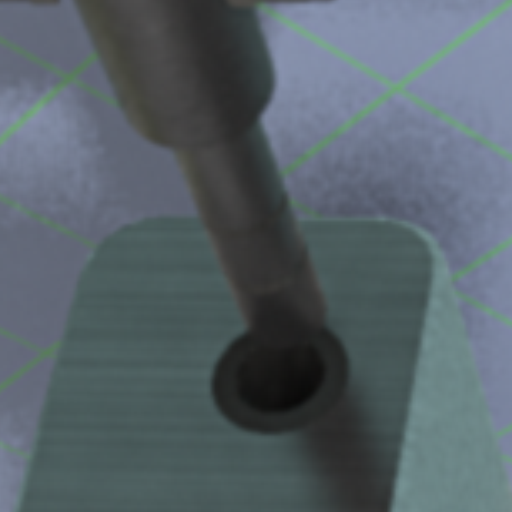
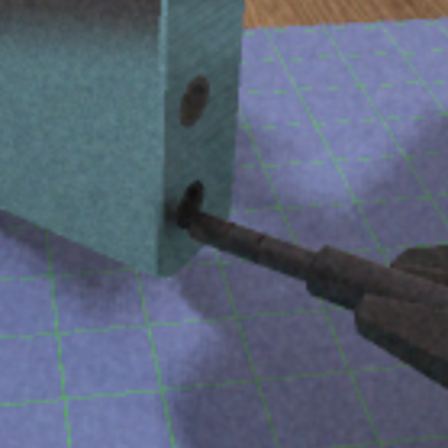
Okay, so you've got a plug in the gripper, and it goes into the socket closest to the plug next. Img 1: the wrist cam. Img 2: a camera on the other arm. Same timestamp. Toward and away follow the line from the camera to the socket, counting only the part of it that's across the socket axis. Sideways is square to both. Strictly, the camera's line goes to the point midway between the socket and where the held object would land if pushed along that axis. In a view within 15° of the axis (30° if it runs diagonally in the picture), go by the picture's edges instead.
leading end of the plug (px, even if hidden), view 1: (288, 318)
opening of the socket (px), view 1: (280, 375)
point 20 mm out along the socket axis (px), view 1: (212, 212)
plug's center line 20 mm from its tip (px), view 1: (231, 171)
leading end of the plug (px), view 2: (193, 224)
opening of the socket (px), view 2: (190, 204)
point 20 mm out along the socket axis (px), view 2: (275, 238)
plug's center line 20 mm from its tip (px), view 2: (275, 254)
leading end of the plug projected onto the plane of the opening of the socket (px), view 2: (189, 222)
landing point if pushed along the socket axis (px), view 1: (291, 326)
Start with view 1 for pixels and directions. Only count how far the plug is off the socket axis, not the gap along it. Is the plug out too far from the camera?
Yes
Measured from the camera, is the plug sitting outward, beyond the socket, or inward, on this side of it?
Outward
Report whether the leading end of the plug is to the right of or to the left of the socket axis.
right
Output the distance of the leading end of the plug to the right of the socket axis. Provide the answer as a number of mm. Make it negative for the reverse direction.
2.1
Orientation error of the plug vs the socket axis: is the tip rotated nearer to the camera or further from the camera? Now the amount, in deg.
further, 6°
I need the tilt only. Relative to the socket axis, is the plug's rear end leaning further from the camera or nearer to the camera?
nearer
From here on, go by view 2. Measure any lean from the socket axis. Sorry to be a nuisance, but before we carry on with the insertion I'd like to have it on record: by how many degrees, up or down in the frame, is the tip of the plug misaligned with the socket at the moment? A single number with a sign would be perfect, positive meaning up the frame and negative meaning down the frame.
-2°
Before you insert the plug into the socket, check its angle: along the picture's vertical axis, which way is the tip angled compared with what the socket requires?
Down
